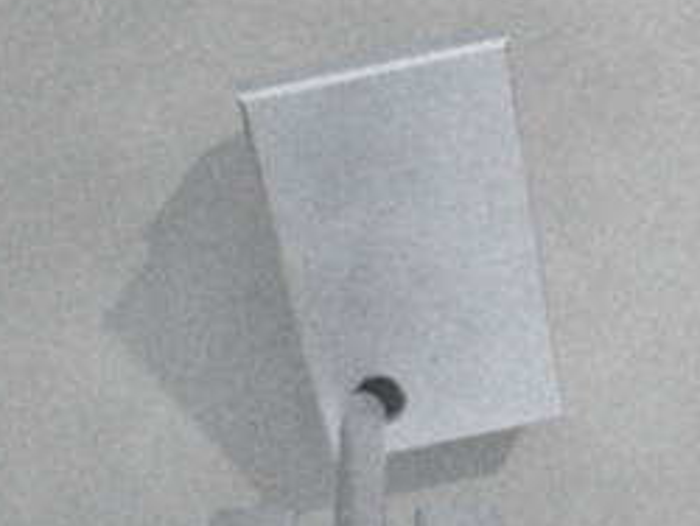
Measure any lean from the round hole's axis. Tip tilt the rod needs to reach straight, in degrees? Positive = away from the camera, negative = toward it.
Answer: +4°
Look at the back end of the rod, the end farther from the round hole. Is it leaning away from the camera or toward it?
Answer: Away
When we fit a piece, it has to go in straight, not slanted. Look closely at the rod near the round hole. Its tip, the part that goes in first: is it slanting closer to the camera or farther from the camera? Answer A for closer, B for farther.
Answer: A
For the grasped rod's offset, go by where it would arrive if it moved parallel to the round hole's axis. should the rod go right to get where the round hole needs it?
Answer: yes
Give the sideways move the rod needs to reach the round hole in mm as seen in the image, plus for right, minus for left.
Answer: +3 mm
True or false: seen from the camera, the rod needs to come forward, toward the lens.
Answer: True
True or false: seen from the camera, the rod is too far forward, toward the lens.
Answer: False
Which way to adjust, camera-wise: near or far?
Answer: Near.
